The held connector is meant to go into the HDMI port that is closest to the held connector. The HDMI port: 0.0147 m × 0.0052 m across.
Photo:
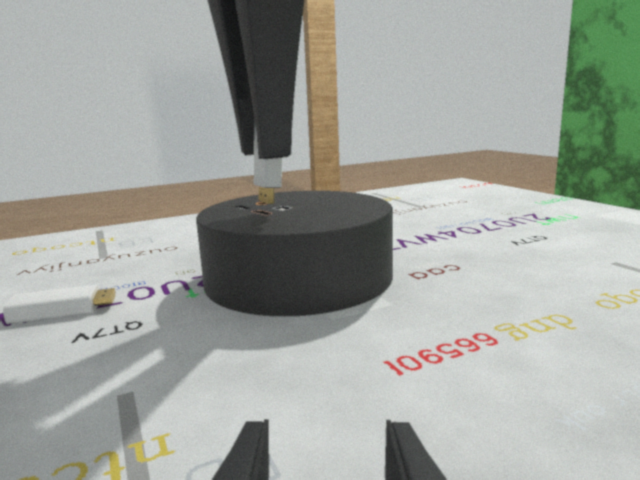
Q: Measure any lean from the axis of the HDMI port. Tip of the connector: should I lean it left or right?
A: Right.
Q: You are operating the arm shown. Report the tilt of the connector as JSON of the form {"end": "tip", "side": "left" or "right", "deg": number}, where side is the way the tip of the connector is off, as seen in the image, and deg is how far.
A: {"end": "tip", "side": "left", "deg": 5.3}
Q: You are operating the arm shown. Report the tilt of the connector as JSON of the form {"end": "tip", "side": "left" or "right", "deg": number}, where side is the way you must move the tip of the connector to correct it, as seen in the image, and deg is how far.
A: {"end": "tip", "side": "right", "deg": 5.3}
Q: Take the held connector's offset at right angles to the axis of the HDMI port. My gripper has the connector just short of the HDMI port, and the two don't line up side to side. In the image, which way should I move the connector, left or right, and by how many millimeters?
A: Left, 2.9 mm
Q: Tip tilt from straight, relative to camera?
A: 3.6° toward the camera.
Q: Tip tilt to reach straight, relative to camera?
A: 3.6° away from the camera.
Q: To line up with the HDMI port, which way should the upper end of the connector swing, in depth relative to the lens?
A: Toward the lens
